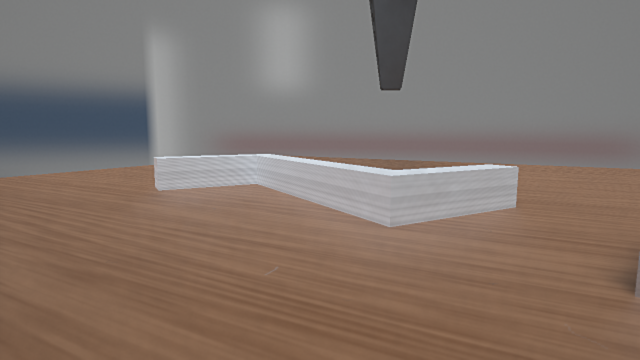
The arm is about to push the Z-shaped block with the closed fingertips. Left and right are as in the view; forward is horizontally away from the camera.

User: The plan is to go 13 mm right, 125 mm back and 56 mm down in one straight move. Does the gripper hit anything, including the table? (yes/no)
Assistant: yes
